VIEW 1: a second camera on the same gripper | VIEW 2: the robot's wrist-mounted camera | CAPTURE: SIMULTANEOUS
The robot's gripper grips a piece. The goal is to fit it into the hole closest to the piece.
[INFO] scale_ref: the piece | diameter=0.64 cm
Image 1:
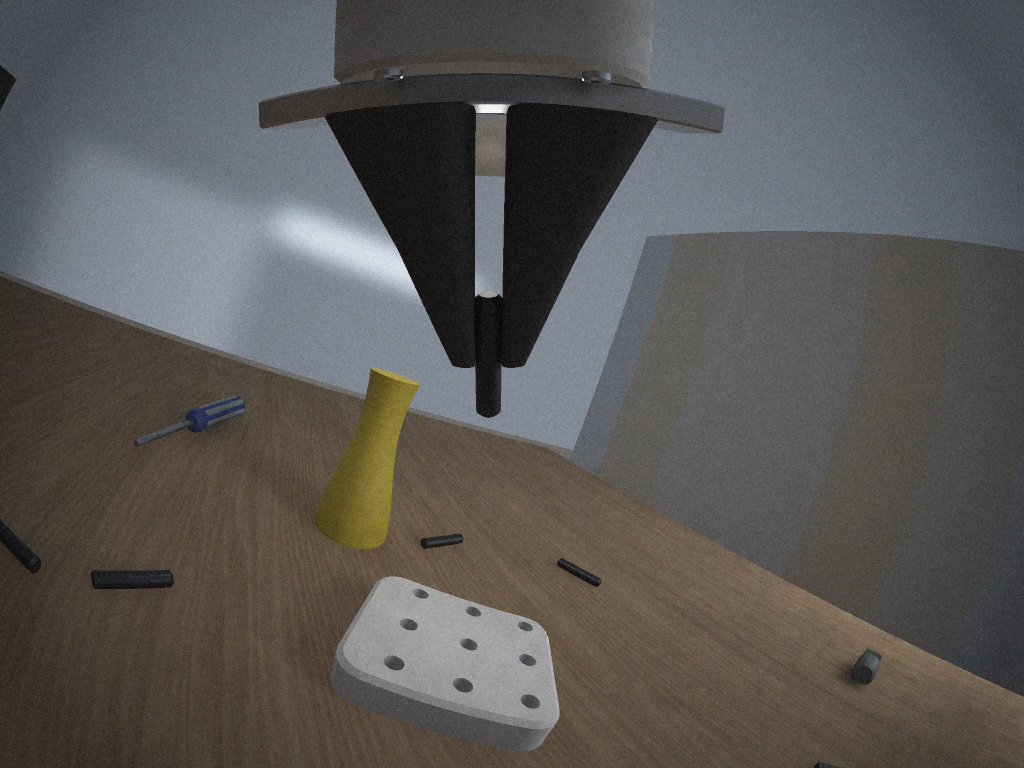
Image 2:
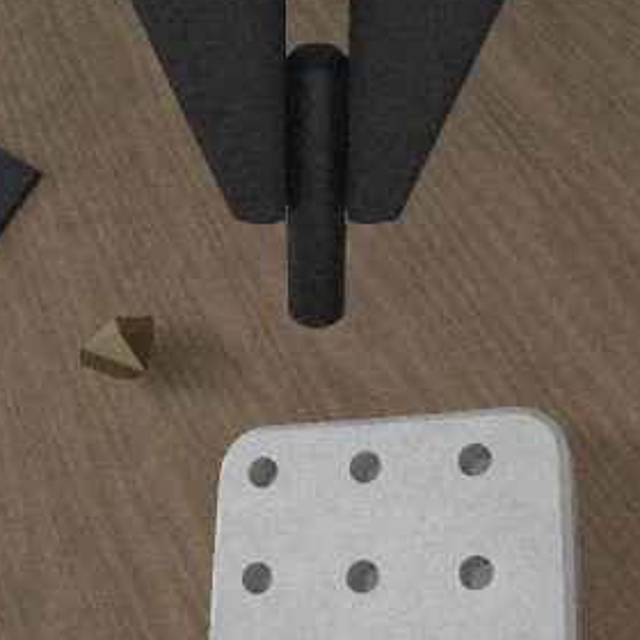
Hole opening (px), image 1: [394, 662]
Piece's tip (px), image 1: [488, 412]
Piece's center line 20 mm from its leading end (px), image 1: [488, 343]
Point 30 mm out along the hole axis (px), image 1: [417, 591]
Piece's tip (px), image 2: [316, 318]
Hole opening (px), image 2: [474, 459]
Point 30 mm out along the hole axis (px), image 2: [439, 414]
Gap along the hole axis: 83.7 mm
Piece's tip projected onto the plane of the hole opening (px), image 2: [465, 487]
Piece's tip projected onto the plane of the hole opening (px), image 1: [403, 654]
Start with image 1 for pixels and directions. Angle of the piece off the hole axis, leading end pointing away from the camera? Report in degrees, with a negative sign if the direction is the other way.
31
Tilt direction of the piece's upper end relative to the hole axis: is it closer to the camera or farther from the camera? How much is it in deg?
31° closer
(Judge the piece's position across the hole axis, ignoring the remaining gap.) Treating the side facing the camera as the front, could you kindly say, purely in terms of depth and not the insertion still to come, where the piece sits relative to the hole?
Behind it
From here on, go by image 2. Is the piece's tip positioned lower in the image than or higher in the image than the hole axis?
Lower
